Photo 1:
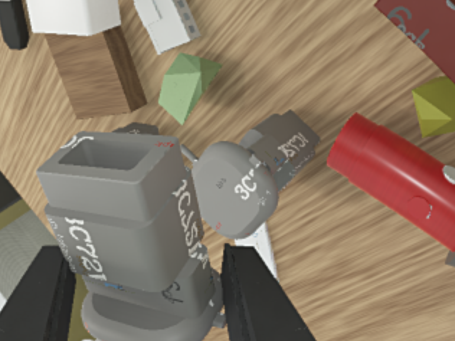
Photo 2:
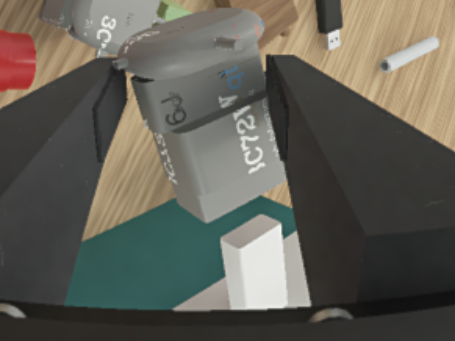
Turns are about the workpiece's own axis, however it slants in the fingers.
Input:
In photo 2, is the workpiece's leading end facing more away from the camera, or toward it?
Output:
away
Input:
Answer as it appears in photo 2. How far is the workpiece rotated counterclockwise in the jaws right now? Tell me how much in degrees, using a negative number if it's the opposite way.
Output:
+30
